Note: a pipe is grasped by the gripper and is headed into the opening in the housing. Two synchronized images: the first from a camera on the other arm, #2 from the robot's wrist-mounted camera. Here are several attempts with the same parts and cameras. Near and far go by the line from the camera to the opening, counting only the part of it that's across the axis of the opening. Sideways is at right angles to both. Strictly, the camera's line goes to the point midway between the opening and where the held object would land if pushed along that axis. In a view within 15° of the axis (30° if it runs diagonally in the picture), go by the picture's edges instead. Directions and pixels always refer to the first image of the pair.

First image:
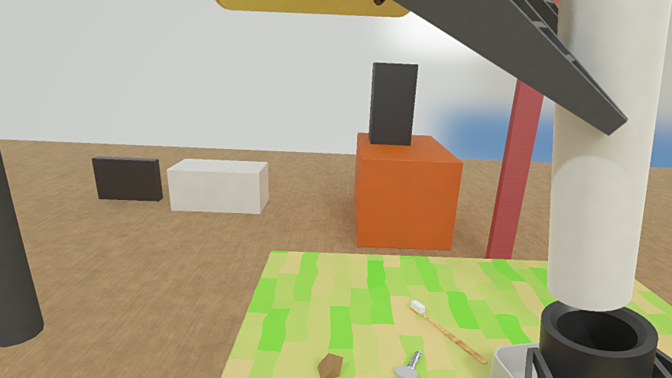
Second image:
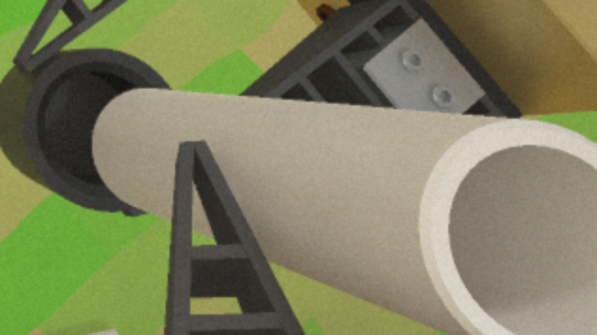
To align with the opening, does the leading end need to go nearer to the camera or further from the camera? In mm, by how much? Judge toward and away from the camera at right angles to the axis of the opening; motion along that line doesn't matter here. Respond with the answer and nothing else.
Further, 4.0 mm
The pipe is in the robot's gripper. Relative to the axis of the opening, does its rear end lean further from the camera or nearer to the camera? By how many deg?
Nearer, 3°
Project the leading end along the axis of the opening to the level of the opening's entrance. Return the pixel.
(583, 329)

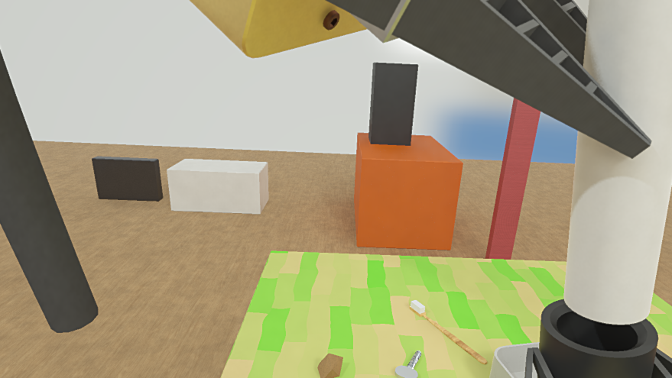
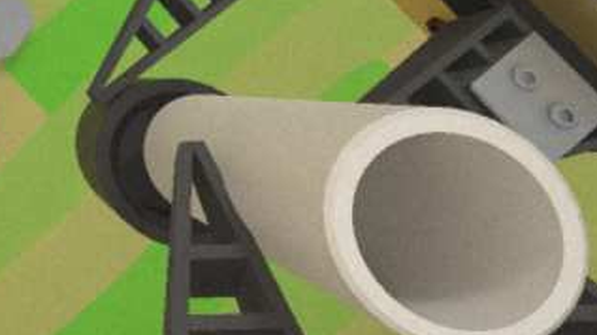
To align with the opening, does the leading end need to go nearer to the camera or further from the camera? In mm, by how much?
Further, 2.7 mm
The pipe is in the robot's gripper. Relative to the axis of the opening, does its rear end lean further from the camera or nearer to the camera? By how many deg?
Nearer, 1°
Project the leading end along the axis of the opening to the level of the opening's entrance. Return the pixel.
(601, 330)

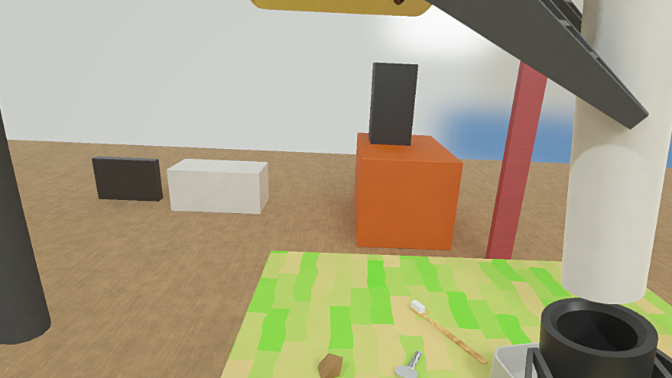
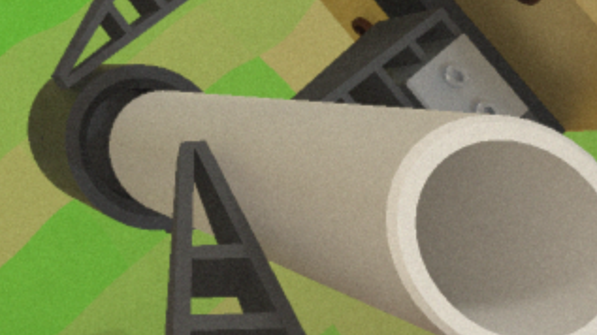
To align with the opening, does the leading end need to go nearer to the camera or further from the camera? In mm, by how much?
0.0 mm
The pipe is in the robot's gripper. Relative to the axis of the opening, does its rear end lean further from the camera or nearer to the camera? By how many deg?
0°
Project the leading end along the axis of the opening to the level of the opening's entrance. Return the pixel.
(596, 324)

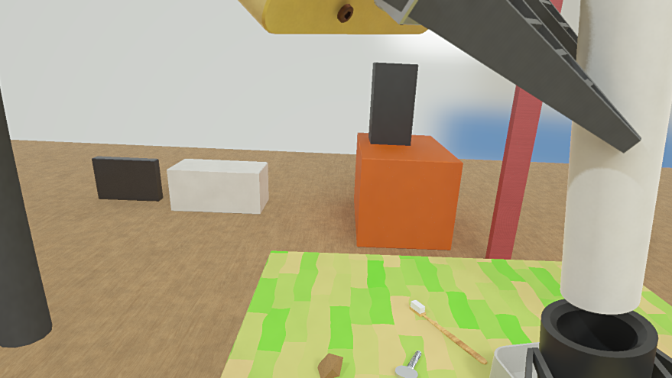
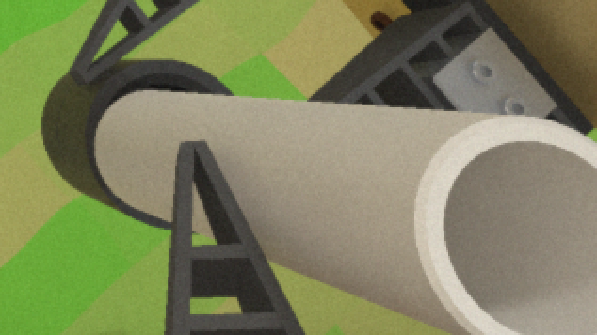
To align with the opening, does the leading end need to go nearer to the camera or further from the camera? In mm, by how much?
Nearer, 4.8 mm
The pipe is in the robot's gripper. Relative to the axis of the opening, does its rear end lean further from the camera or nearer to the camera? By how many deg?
Nearer, 2°
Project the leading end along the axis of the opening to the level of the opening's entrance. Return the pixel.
(596, 314)
